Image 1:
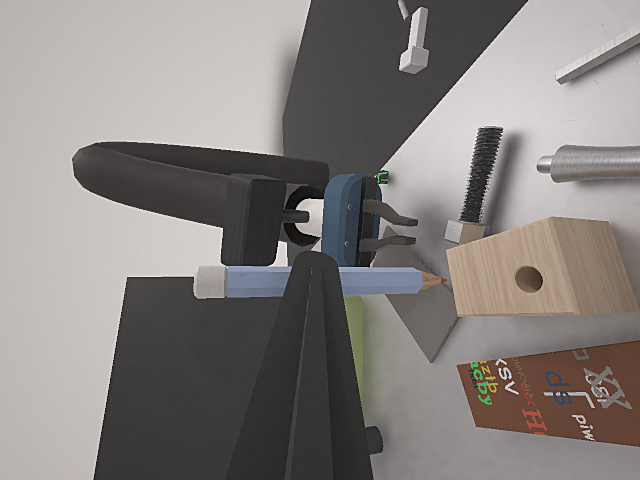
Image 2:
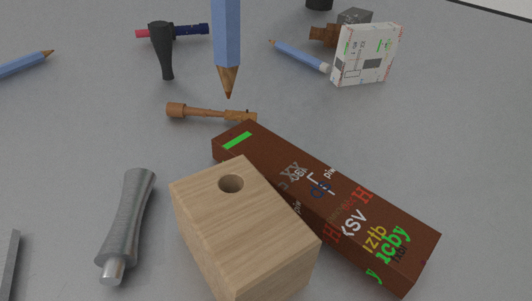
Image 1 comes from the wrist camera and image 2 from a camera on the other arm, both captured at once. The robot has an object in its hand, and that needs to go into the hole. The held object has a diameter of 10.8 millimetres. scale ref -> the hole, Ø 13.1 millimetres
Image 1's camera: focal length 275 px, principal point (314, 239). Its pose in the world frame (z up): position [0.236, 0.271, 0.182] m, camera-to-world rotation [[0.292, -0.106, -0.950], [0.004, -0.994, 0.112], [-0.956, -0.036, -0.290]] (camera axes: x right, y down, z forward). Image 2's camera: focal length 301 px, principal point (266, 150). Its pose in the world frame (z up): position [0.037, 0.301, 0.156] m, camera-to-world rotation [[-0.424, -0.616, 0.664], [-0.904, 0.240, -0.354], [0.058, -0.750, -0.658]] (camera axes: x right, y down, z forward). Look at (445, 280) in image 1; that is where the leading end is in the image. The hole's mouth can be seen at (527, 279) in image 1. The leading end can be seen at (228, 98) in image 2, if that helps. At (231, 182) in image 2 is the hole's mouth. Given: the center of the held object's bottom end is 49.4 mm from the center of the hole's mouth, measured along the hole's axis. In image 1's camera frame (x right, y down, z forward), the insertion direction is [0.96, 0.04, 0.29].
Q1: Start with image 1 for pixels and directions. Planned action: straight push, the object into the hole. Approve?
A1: Yes. It's lined up and straight, so slide it straight in.
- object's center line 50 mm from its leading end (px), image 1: (339, 280)
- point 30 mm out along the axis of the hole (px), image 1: (479, 279)
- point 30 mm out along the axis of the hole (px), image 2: (230, 136)
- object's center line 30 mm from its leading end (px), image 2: (226, 21)
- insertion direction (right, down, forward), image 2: [-0.06, 0.75, 0.66]
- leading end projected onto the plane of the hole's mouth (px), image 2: (230, 182)
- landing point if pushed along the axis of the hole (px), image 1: (528, 279)
